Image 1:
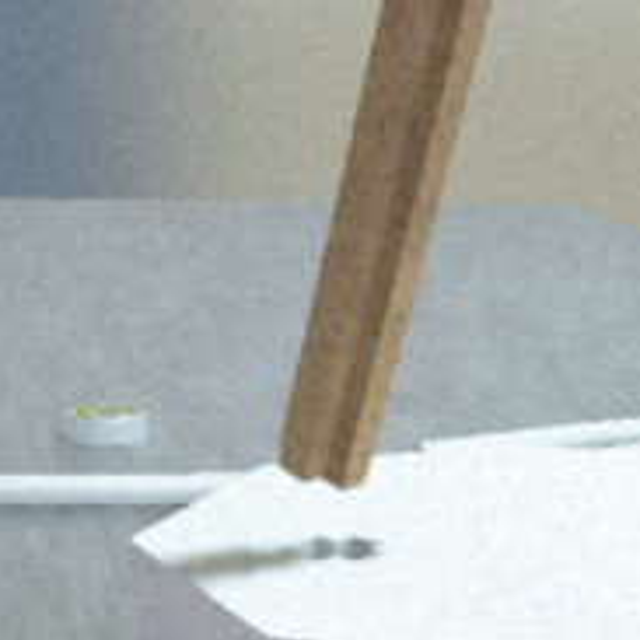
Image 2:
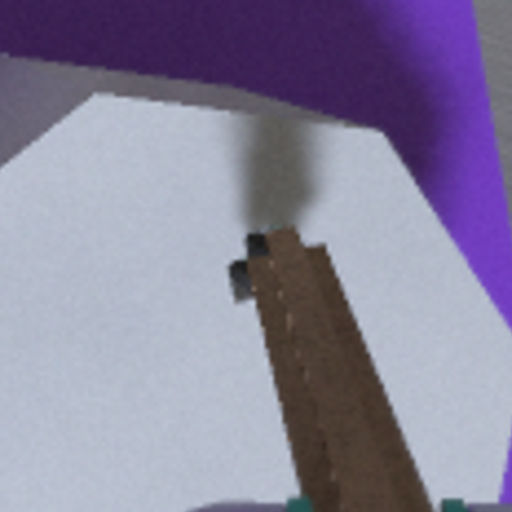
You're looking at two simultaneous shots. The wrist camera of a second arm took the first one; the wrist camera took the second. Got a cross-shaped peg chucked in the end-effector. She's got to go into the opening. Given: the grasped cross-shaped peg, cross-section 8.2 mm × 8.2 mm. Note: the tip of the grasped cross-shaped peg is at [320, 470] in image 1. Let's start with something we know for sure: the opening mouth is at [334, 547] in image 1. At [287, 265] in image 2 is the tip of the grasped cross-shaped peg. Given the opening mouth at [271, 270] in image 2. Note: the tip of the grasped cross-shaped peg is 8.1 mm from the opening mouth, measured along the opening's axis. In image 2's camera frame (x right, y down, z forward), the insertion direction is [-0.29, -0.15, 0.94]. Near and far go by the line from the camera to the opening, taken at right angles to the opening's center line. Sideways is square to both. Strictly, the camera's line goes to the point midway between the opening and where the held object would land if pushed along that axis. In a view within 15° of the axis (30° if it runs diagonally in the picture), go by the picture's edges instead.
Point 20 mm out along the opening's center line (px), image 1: [331, 336]
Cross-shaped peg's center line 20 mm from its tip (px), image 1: [370, 269]
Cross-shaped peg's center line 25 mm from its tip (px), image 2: [315, 351]
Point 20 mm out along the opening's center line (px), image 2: [352, 316]
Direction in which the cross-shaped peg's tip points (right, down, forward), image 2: [0.02, -0.23, 0.97]
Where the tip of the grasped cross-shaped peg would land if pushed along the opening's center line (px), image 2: [257, 249]
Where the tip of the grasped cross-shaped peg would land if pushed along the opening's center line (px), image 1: [322, 555]

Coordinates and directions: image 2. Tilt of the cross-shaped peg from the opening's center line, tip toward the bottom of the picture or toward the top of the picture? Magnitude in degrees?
13 deg up

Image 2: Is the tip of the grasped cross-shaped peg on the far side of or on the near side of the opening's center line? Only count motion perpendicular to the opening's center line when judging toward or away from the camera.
Near side

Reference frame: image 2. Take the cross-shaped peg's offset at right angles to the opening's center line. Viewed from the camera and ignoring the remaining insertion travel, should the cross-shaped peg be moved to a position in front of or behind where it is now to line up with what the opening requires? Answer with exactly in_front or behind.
behind

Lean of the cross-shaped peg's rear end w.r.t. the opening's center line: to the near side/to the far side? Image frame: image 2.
Near side

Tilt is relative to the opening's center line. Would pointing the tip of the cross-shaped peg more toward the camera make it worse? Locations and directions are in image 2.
No

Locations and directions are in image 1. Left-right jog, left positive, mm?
-1 mm
